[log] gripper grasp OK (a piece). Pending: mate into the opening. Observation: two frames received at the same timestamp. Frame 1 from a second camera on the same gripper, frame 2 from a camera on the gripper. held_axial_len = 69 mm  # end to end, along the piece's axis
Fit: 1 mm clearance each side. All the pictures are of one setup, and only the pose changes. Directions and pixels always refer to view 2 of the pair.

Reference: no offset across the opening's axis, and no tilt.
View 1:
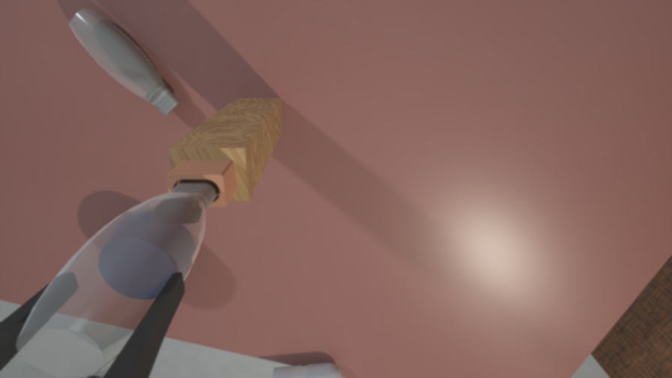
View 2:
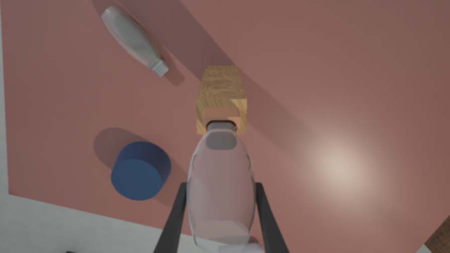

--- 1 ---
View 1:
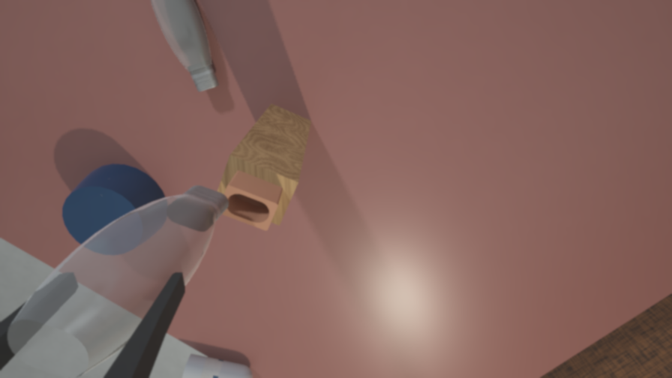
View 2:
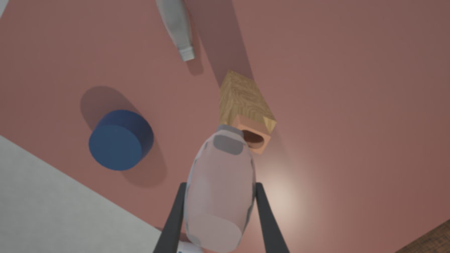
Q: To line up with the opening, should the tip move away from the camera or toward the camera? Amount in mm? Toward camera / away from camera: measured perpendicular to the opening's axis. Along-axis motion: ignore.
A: 9.1 mm away
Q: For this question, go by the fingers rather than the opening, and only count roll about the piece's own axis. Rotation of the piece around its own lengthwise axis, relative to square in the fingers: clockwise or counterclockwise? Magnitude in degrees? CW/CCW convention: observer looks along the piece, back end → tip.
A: 20° clockwise
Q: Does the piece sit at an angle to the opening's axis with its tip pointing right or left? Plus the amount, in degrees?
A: 5° right
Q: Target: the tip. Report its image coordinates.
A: (230, 132)
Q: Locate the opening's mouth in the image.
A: (250, 139)
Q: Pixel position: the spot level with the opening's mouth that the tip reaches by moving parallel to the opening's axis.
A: (229, 127)
